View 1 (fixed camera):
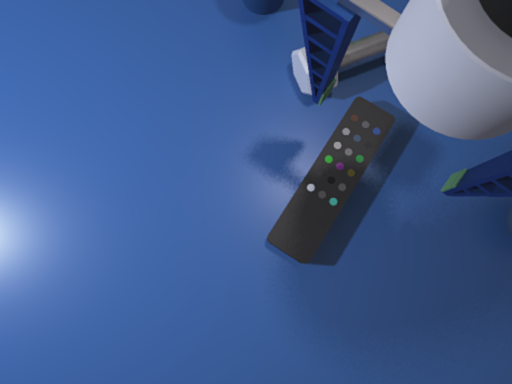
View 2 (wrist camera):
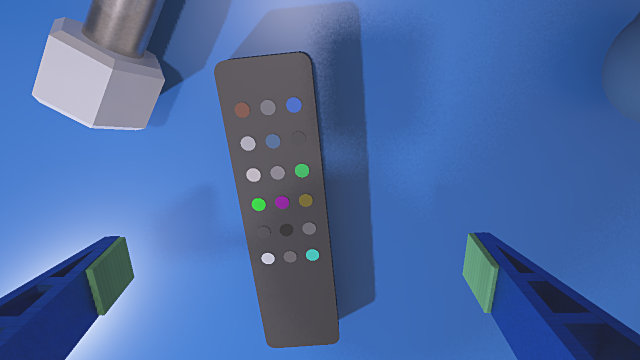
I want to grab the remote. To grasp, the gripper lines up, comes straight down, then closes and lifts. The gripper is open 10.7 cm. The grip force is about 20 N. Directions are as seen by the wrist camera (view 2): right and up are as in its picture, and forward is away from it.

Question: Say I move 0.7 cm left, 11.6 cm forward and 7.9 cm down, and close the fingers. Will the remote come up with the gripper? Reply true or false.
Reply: false

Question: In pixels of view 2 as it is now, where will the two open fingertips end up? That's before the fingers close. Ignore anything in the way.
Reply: (211, 344) and (381, 343)

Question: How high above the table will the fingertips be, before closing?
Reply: 0.7 cm

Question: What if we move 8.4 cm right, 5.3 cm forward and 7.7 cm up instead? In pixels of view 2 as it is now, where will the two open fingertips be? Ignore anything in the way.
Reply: (369, 67) and (602, 63)

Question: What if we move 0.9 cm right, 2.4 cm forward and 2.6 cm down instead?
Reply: (185, 310) and (463, 308)
